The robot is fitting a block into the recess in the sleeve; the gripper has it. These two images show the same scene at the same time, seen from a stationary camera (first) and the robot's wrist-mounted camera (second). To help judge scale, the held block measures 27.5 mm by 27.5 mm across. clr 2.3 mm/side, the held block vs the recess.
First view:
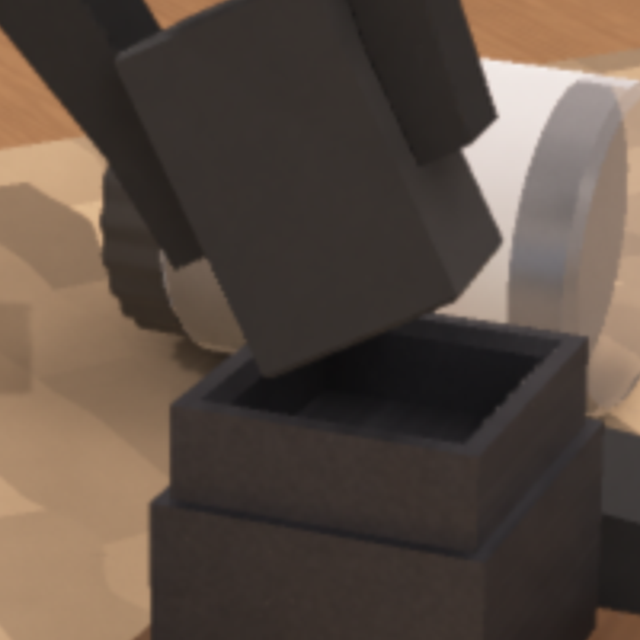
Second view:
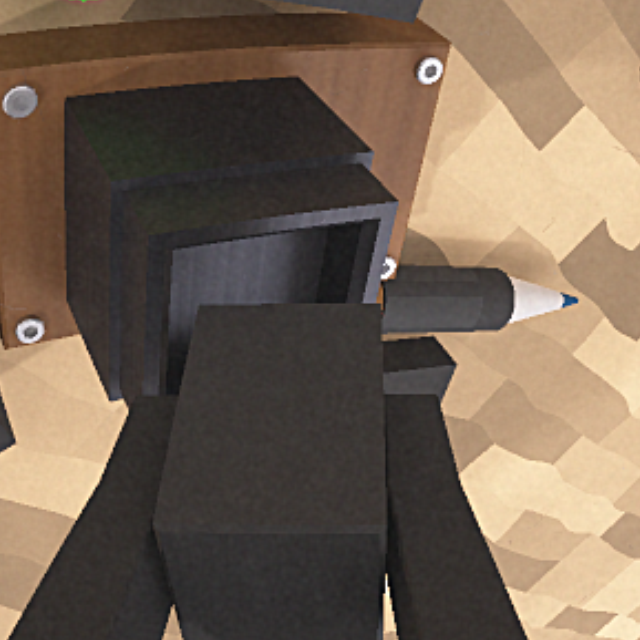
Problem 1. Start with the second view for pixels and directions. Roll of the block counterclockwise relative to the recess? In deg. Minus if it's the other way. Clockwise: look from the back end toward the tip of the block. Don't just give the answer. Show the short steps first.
Across its tip, its midline runs from (213, 371) to (375, 370)
Matched to the recess, that would run from (213, 360) to (374, 381)
So it's rolled about 10° counterclockwise
So: 10
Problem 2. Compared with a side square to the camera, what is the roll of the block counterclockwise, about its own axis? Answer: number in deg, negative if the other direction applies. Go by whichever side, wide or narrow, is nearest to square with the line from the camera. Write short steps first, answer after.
Across its tip, its midline runs from (213, 371) to (375, 370)
Square to the camera, that would run from (213, 364) to (375, 377)
So it's rolled about 7° counterclockwise
So: 7
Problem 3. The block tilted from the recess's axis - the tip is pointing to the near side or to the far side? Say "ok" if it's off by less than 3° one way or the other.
Far side
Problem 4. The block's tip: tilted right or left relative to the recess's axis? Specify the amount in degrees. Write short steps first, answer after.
Tip at (294, 370)
30 mm back along its center line: (282, 511)
If it were straight, that would be at (382, 505)
The difference has a component of 85.6 px left
At about 7.18 px/mm, that's 85.6 / 7.18 = 11.9 mm
Its back end leans asin(11.9 / 30) = 23° that way, so its tip points right
So: Right, 23°
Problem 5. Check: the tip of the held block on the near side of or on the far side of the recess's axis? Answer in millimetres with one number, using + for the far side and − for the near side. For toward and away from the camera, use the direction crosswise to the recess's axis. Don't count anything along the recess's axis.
3.0
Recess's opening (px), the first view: (387, 369)
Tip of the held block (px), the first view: (389, 311)
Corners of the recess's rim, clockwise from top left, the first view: (220, 396), (325, 309), (544, 343), (456, 436)
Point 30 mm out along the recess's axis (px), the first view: (390, 152)
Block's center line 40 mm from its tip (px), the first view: (258, 30)
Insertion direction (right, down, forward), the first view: [-0.05, 0.96, 0.26]
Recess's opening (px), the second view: (265, 323)
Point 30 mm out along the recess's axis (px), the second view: (347, 449)
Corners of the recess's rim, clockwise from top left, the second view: (177, 257), (368, 229), (336, 378), (168, 414)
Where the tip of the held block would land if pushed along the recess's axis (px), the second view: (270, 334)
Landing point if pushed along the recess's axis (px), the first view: (388, 378)
